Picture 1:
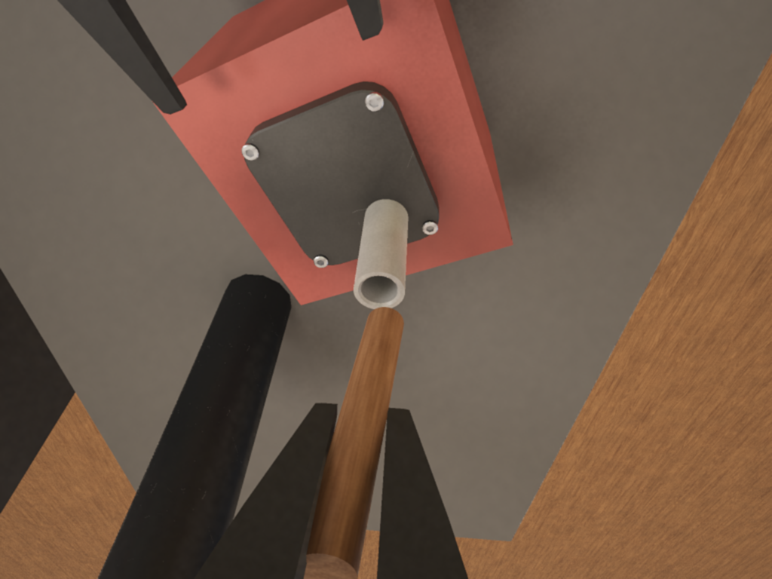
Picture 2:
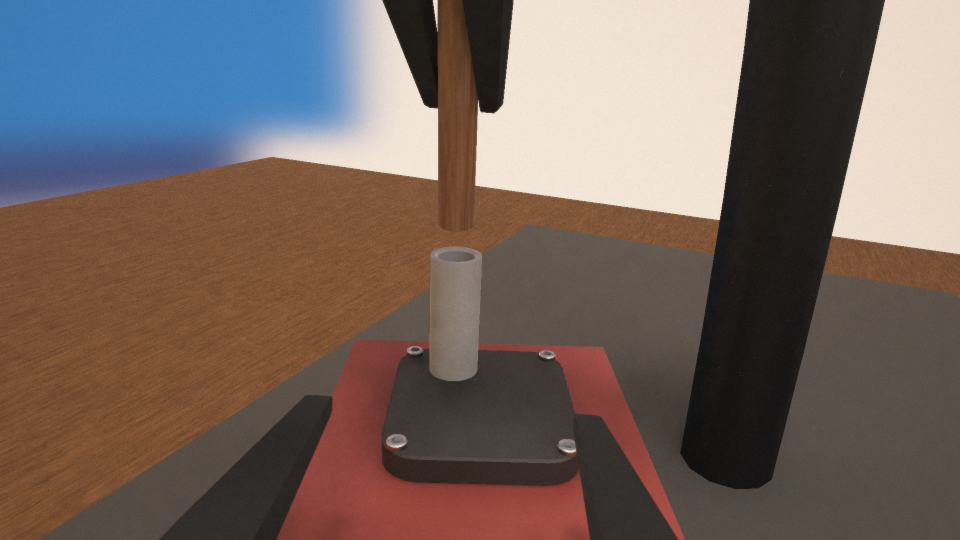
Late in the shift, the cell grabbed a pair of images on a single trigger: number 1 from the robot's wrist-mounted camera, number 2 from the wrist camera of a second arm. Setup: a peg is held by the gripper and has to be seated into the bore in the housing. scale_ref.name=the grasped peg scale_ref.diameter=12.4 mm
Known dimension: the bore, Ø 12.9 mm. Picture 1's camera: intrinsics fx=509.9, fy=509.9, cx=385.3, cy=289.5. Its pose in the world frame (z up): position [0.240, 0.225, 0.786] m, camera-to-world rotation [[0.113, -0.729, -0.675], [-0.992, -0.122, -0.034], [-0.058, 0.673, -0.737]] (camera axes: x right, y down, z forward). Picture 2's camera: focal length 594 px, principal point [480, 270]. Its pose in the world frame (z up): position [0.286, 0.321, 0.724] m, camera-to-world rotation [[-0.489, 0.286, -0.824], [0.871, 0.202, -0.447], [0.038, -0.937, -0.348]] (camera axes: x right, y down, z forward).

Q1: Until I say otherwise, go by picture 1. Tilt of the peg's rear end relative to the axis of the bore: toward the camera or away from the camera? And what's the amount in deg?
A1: toward, 10.9 degrees
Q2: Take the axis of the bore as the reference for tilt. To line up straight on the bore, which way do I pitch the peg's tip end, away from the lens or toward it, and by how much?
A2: Toward the lens, 10.9°
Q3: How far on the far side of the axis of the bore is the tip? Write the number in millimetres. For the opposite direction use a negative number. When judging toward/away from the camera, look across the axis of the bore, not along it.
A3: 5.1
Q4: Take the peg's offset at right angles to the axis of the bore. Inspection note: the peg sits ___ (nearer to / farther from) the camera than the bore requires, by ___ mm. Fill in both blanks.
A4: Farther from, 5.1 mm
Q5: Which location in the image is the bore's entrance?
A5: [379, 291]
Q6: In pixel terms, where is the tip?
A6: [385, 322]
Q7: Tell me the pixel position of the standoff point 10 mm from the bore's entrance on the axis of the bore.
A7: [377, 312]
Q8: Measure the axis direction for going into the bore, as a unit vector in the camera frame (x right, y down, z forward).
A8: [0.06, -0.67, 0.74]
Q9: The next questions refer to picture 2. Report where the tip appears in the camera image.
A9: [456, 223]
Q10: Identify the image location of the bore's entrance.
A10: [456, 254]
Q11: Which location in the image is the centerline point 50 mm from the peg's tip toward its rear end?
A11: [458, 76]
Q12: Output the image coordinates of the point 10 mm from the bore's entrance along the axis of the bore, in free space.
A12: [457, 226]
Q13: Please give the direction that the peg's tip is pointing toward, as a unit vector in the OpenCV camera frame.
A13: [-0.03, 0.84, 0.54]
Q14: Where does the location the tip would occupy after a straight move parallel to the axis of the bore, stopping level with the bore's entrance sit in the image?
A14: [455, 249]
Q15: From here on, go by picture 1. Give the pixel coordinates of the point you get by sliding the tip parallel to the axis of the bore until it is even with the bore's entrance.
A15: [387, 302]
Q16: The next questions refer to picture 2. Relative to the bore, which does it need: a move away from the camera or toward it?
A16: toward
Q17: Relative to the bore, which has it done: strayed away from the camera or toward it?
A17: away
